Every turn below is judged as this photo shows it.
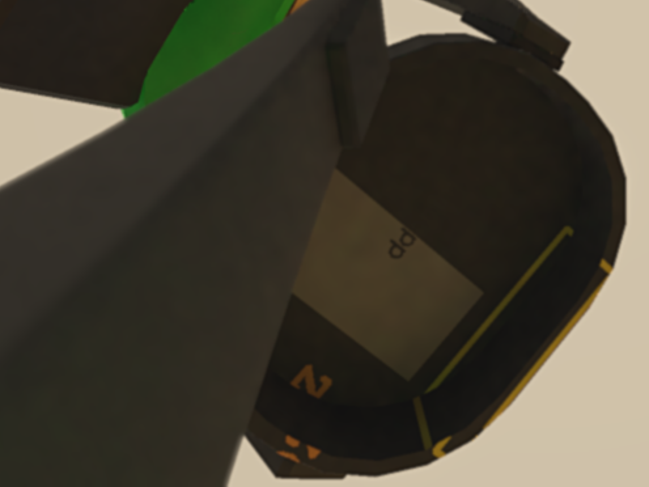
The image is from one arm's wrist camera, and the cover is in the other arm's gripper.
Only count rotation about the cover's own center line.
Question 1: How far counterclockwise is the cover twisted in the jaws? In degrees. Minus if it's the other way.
-15.3
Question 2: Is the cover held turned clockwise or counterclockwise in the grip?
Clockwise
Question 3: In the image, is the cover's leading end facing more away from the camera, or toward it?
Toward
